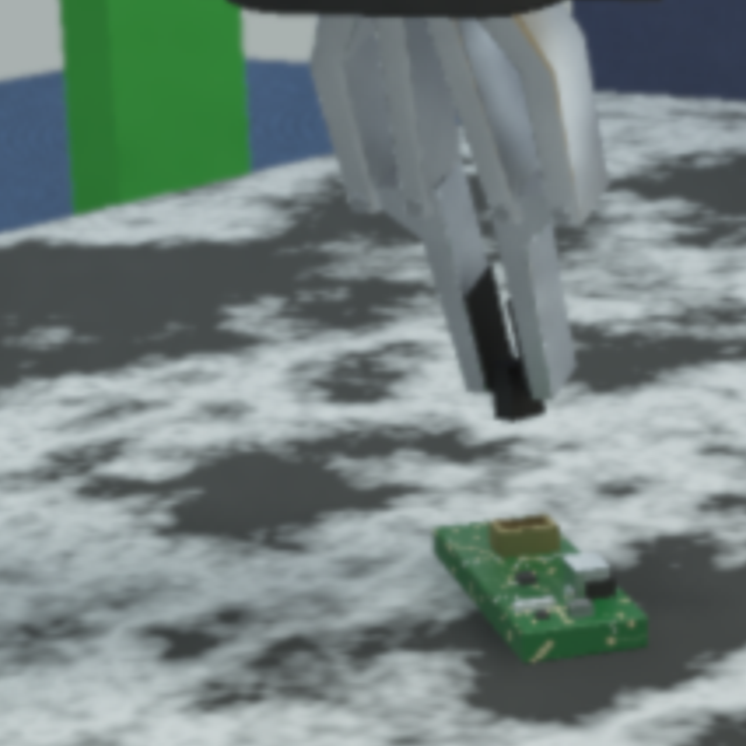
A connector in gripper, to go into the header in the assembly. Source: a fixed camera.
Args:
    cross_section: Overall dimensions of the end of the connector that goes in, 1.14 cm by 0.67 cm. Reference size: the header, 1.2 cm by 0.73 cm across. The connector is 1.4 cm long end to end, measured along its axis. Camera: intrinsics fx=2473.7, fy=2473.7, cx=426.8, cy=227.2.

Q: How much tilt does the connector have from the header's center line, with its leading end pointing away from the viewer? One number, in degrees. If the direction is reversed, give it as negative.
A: -3
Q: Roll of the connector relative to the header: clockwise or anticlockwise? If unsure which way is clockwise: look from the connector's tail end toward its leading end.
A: Anticlockwise
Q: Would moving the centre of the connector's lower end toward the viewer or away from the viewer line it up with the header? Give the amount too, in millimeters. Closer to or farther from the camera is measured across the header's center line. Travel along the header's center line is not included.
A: Hard to tell from this view: somewhere between 7.0 mm toward and 5.0 mm away. A closer look or another angle would help.
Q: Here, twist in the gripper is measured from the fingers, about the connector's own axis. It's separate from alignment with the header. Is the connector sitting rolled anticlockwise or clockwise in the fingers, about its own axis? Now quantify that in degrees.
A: Hard to tell from this view: probably between 28° clockwise and 8° anticlockwise. I'd look again from closer, or from another side.
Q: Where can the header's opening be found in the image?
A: [523, 522]
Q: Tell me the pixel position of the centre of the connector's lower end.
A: [519, 417]
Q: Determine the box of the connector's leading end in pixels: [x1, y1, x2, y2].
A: [493, 411, 545, 423]
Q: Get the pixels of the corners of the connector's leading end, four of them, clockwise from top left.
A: [493, 420], [527, 411], [545, 415], [512, 423]
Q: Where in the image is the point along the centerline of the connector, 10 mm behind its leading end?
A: [517, 377]
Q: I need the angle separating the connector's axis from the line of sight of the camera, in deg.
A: 77°
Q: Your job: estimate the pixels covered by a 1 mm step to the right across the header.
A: 4.1
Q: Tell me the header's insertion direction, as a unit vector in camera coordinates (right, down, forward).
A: [0.04, 0.98, 0.20]
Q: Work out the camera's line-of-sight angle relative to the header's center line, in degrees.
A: 72°
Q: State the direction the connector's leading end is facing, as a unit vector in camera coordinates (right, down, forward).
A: [0.05, 0.99, 0.15]
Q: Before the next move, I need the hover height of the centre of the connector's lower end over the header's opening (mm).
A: 26.4 mm
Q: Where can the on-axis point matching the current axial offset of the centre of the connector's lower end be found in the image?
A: [520, 419]
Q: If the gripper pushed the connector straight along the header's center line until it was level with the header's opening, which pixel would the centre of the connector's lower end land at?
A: [523, 520]
